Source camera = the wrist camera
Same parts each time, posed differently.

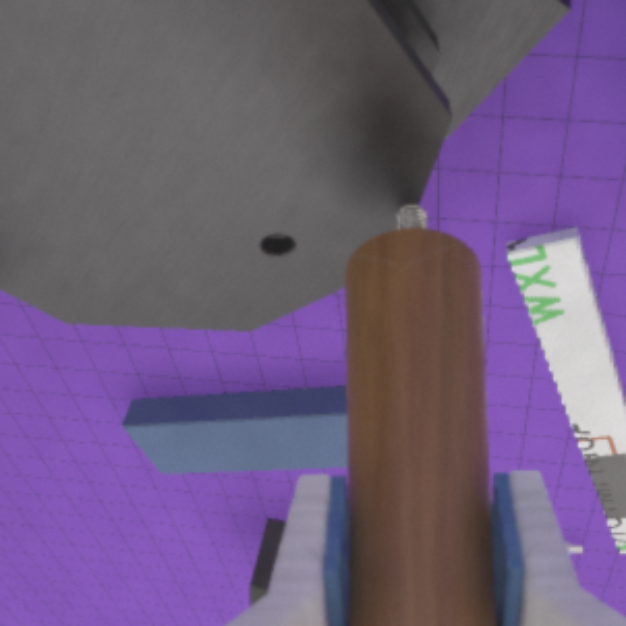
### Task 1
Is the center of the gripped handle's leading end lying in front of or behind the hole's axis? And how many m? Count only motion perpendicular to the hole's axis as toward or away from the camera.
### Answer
in front, 0.0068 m
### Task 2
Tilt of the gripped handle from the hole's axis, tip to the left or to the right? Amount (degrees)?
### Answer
right, 6 degrees
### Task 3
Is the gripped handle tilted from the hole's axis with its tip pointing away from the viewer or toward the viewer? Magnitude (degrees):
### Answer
away, 4 degrees
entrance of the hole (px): (278, 245)
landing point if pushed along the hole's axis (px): (411, 210)

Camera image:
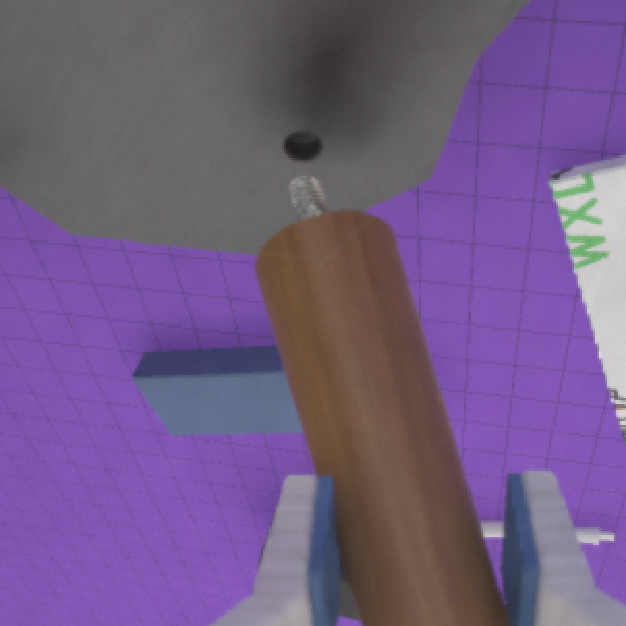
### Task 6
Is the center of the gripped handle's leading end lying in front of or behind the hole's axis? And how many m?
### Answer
behind, 0.0016 m
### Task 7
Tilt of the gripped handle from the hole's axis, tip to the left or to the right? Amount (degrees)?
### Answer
left, 13 degrees
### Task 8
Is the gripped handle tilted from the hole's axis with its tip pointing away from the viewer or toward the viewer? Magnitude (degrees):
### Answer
toward, 7 degrees
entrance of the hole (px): (303, 147)
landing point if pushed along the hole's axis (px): (303, 153)

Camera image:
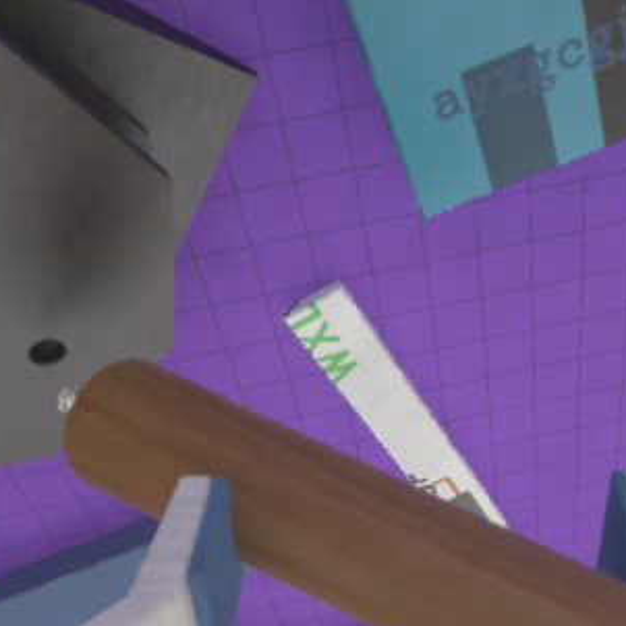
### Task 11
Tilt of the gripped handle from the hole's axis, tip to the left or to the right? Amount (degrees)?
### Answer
left, 29 degrees
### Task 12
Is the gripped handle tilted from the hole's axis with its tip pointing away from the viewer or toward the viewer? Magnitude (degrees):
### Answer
away, 16 degrees
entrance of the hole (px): (47, 352)
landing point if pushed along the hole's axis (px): (55, 351)

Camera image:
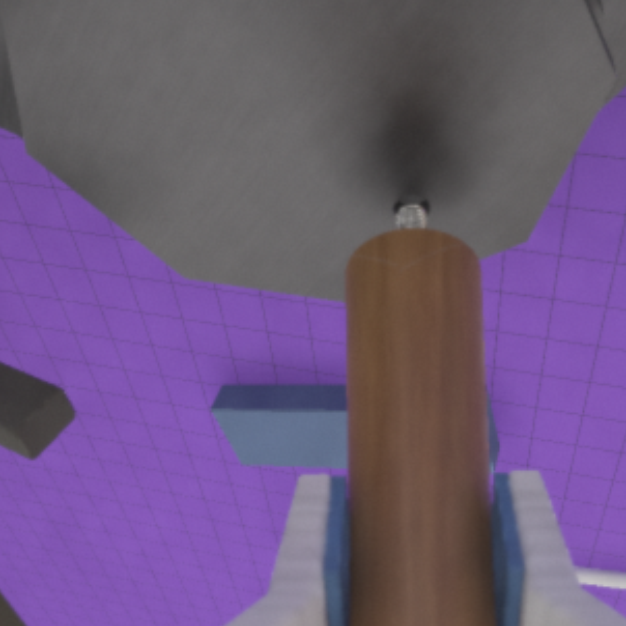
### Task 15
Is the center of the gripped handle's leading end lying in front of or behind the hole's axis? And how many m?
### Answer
0.0000 m
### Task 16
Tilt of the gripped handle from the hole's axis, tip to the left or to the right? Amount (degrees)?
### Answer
0 degrees
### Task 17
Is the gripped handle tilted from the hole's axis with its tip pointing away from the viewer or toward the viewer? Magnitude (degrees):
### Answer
0 degrees
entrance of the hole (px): (411, 208)
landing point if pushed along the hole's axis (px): (411, 208)

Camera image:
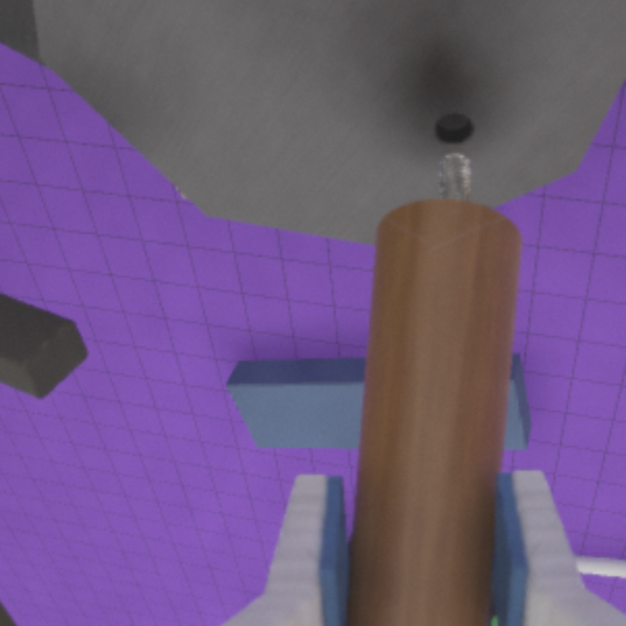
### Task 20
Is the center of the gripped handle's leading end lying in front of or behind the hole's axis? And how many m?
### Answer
behind, 0.0014 m
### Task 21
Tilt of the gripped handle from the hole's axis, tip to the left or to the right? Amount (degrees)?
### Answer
right, 8 degrees
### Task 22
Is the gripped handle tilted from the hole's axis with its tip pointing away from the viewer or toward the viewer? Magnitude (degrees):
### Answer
toward, 15 degrees
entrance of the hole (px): (454, 130)
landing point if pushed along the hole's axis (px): (453, 136)

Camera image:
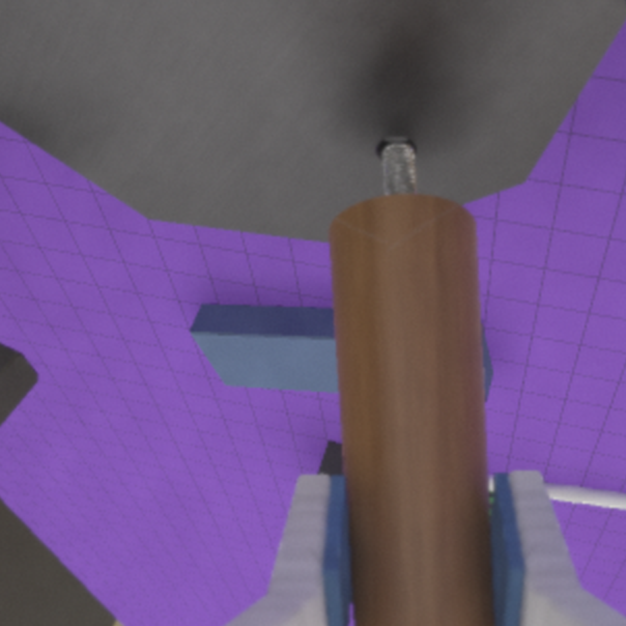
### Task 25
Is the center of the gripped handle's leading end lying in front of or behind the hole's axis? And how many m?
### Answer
in front, 0.0001 m
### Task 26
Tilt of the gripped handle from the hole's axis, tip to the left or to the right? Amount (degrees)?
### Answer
left, 2 degrees
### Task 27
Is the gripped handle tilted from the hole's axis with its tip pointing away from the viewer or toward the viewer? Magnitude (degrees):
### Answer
toward, 5 degrees
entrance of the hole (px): (396, 150)
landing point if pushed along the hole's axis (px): (398, 150)

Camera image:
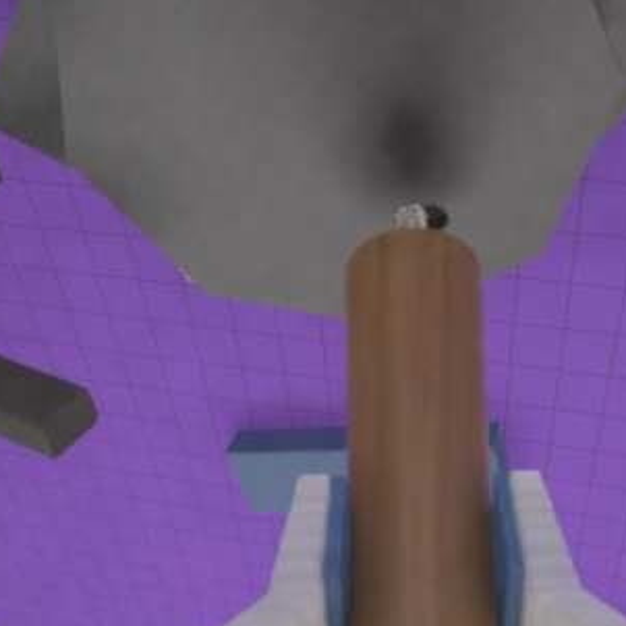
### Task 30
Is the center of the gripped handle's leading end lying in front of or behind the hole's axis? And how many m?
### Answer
in front, 0.0061 m
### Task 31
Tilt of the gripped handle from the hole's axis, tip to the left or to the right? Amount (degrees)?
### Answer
right, 1 degree
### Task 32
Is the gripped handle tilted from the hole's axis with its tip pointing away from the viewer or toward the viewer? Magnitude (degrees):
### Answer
toward, 8 degrees
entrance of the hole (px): (430, 220)
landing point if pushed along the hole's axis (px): (411, 197)

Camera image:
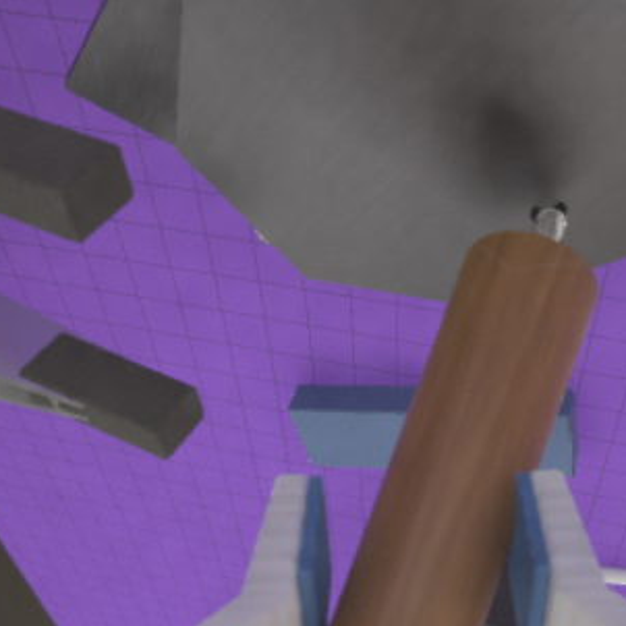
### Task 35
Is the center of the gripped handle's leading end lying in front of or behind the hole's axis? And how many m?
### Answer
in front, 0.0029 m
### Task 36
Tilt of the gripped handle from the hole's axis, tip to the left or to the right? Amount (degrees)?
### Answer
right, 20 degrees
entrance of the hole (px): (548, 212)
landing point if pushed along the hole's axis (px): (549, 202)
